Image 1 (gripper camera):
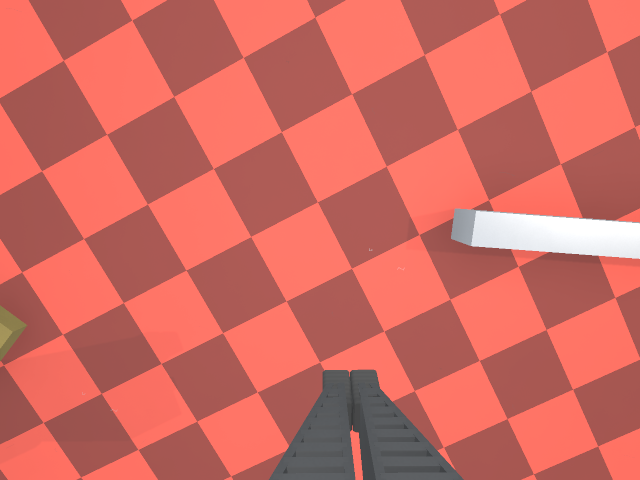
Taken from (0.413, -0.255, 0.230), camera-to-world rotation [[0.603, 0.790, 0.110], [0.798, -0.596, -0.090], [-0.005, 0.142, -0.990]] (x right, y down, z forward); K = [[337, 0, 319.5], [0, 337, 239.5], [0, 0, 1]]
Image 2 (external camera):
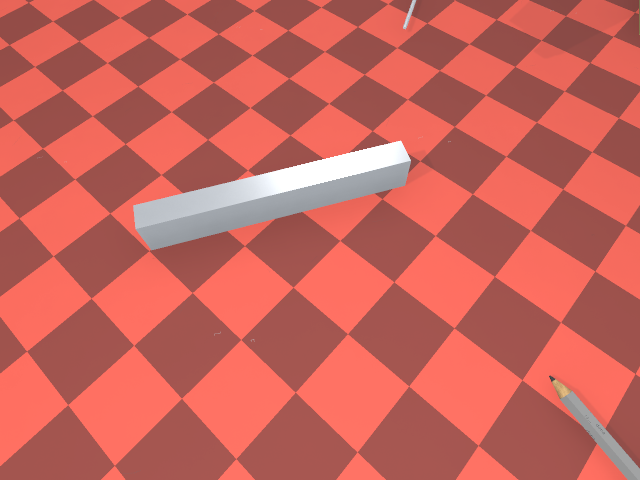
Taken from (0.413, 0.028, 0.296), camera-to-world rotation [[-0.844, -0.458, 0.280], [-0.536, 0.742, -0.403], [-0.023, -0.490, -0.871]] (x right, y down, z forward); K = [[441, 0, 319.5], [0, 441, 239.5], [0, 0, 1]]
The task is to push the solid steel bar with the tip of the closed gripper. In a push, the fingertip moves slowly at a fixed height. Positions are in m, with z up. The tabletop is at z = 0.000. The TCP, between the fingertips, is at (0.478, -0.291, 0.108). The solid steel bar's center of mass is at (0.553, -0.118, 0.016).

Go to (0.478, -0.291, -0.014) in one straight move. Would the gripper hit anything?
Yes.
